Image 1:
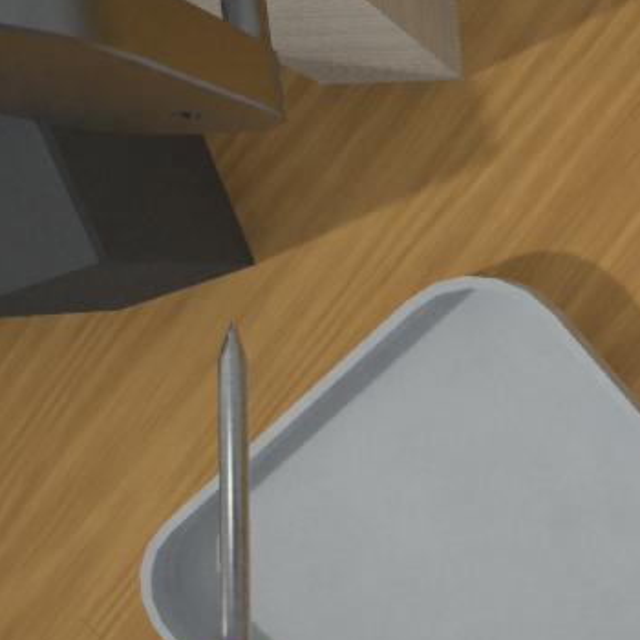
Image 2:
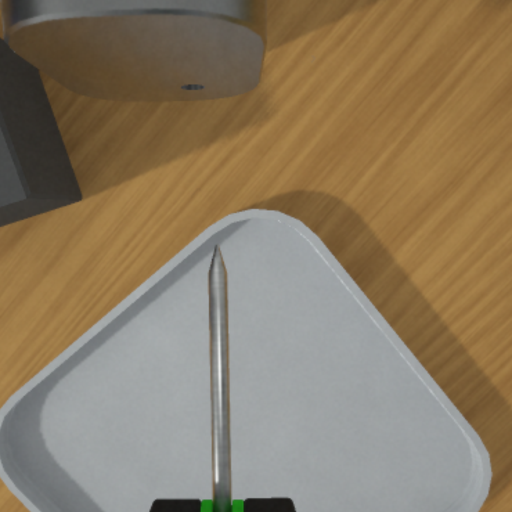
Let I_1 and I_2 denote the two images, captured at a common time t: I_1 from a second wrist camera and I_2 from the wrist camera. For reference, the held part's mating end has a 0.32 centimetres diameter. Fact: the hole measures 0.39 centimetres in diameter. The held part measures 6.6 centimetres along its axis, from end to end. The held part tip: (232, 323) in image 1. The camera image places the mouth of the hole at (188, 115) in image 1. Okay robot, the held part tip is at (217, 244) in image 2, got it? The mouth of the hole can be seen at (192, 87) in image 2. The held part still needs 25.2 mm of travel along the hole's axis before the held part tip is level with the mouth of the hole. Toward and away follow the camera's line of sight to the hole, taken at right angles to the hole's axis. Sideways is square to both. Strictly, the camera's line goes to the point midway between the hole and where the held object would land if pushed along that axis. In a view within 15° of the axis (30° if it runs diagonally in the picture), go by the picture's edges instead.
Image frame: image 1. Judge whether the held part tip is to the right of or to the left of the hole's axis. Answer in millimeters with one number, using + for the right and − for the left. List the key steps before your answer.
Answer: Tip at (232, 323), hole at (188, 115)
Gap along the axis ≈ 25.2 mm
Pushed straight in, it lands at (202, 110)
Its miss has a component of 14.8 px to the right
Scale that way ≈ 10.19 px/mm
Offset = 14.8 / 10.19 = 1.5 mm
Final answer: 1.5

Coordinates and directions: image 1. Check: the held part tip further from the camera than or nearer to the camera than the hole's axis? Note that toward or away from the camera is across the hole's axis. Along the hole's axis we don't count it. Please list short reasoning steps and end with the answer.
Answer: Image 1: tip at (232, 323), hole at (188, 115)
Image 2: tip at (217, 244), hole at (192, 87)
Let g be the gap along the axis, d the offset away from image 1's camera, and s the offset to the right in image 1
s ≈ 1.4 mm
In image 1 it looks 24.0 mm out along the axis: 0.98 g + 0.19 d = 24.0
In image 2 it looks 3.2 mm across the axis (right is positive): -0.51 d + 0.86 s = 3.2
Solving: g = 25.2 mm, d = -3.9 mm
Final answer: nearer

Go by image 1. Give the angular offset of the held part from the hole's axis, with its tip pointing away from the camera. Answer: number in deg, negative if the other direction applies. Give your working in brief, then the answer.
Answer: If it were straight, the held part would be seen about 93° from end-on
It's seen about 83° from end-on
Its tail end leans 93 - 83 = 10° nearer to the camera, so its tip points further from the camera
Final answer: 10
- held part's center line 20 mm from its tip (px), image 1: (234, 483)
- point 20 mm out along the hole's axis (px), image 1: (212, 281)
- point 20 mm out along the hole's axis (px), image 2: (197, 213)
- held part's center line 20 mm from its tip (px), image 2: (219, 365)
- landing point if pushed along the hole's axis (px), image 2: (212, 83)
